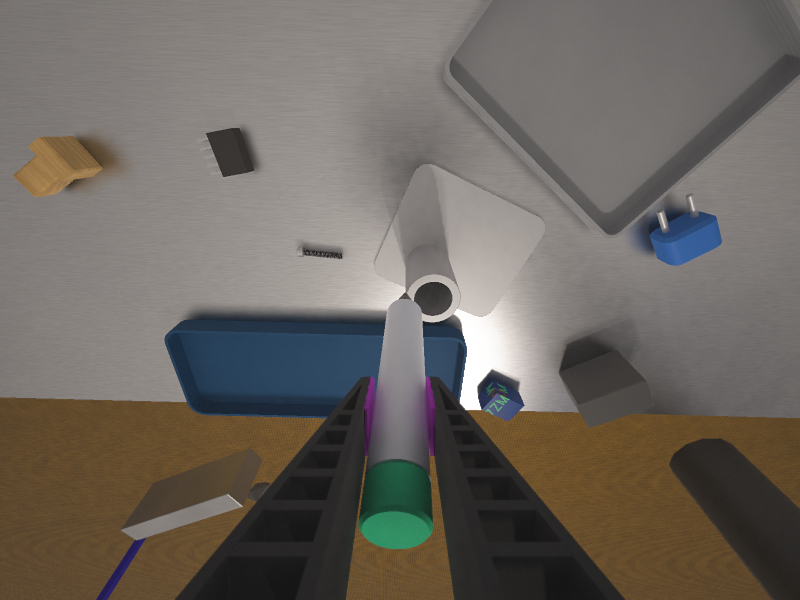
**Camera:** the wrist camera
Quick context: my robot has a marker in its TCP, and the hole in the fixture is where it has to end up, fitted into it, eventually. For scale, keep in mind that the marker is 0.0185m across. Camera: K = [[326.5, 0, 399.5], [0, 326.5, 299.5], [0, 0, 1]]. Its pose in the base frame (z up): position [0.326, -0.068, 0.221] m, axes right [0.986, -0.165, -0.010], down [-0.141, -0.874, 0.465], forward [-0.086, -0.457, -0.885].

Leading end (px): (405, 293)
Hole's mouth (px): (433, 299)
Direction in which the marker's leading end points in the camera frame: [0.03, -0.47, 0.88]
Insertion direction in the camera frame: [0.01, -0.47, 0.89]
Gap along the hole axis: 7 mm
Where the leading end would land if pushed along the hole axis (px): (405, 289)

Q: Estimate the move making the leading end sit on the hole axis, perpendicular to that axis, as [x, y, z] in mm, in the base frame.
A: [16.1, -9.7, 0.0]

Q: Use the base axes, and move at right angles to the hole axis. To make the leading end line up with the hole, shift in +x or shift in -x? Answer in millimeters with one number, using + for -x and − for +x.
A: -16

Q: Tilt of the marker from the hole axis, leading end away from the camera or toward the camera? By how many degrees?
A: 0 degrees

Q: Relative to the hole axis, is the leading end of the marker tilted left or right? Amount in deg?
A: Right, 1 degree

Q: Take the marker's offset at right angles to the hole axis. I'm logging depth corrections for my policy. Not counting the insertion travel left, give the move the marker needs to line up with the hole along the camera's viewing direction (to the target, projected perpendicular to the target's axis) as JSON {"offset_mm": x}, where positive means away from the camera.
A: {"offset_mm": 9}

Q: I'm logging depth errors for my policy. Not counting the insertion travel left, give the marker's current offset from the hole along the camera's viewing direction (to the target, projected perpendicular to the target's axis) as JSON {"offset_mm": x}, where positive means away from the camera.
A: {"offset_mm": -9}
